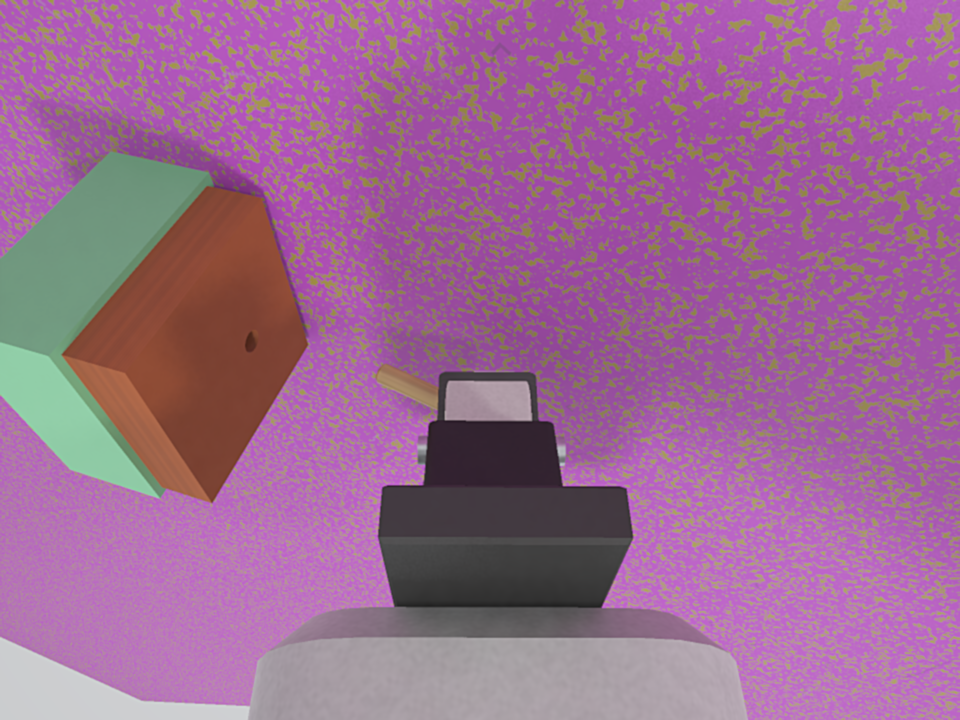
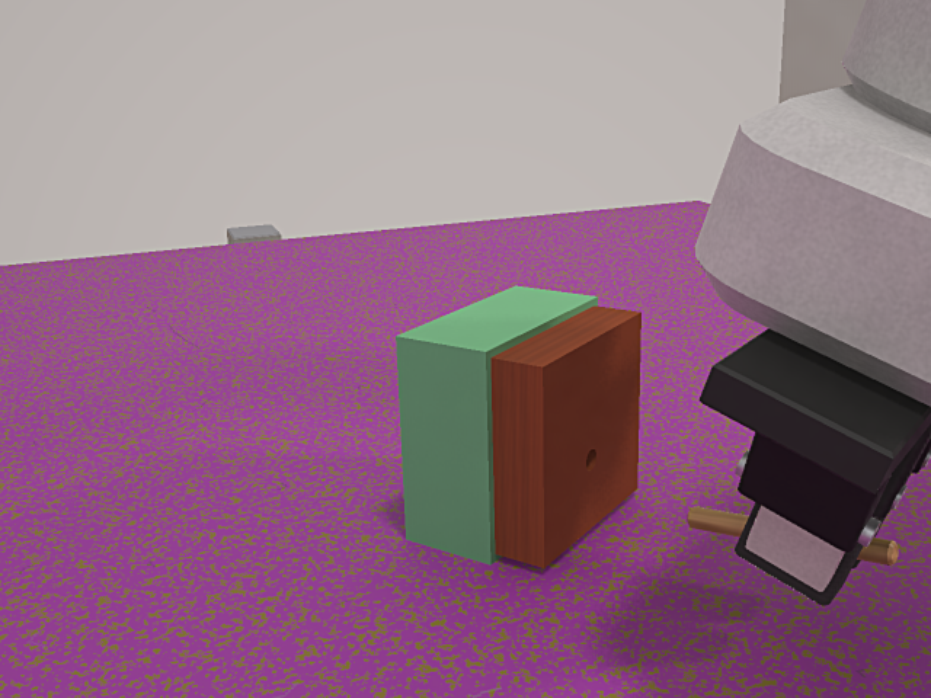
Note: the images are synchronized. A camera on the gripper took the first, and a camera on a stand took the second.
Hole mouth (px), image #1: x=251, y=341
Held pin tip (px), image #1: x=379, y=371
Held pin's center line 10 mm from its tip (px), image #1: x=422, y=391
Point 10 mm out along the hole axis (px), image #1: x=296, y=353
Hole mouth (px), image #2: x=591, y=460
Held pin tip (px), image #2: x=691, y=516
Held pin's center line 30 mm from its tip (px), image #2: x=839, y=543
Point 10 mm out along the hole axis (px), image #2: x=634, y=469
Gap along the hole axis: 25 mm
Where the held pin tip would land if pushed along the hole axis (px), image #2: x=578, y=489
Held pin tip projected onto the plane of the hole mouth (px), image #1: x=269, y=342
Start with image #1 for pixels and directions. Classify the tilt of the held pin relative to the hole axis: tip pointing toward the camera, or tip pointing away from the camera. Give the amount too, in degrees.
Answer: Toward, 2 degrees
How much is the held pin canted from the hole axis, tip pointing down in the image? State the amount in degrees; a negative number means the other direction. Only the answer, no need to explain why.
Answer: -9
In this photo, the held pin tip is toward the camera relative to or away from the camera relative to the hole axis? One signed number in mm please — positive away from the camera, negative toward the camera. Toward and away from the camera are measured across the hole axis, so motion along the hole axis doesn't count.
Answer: 7
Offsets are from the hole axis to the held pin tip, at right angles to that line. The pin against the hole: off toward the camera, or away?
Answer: away
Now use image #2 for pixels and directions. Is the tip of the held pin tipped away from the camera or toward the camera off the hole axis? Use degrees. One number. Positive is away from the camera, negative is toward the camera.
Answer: 9
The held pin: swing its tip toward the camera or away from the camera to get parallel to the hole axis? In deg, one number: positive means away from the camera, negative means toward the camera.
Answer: -9
